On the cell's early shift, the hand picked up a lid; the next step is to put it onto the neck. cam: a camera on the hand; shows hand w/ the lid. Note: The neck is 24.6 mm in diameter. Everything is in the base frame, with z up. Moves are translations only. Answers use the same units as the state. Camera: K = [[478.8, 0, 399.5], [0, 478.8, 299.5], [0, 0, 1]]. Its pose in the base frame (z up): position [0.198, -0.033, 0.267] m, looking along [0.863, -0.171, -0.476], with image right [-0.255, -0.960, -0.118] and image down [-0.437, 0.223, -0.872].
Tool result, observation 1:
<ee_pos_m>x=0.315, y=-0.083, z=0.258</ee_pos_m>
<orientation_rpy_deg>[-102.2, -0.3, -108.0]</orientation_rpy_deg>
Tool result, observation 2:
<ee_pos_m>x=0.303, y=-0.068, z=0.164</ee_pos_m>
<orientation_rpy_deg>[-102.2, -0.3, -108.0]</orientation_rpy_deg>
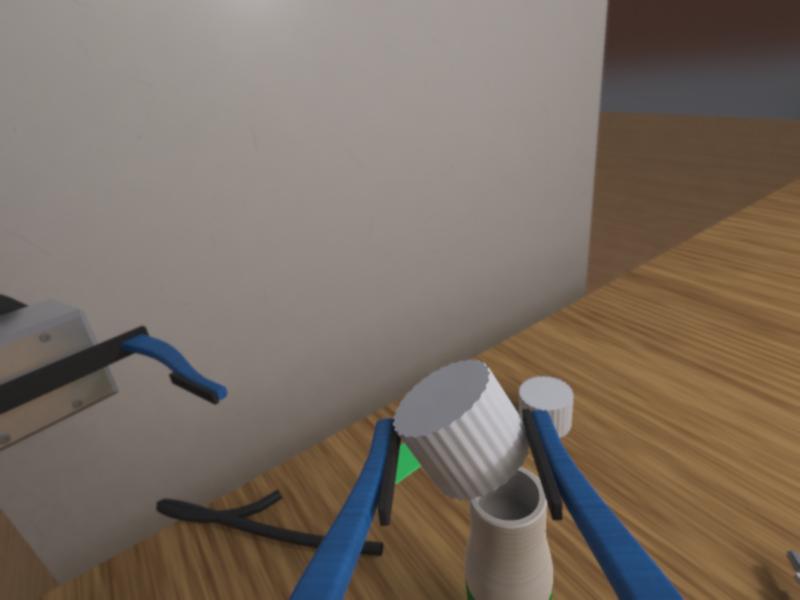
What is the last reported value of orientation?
[-102.2, -0.3, -108.0]

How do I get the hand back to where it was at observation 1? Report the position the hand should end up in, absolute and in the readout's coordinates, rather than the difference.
x=0.315, y=-0.083, z=0.258

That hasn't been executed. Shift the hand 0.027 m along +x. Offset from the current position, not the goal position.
x=0.027, y=0.000, z=0.000

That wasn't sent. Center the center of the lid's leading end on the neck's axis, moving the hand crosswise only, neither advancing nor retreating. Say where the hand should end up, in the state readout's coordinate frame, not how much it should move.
x=0.302, y=-0.075, z=0.164
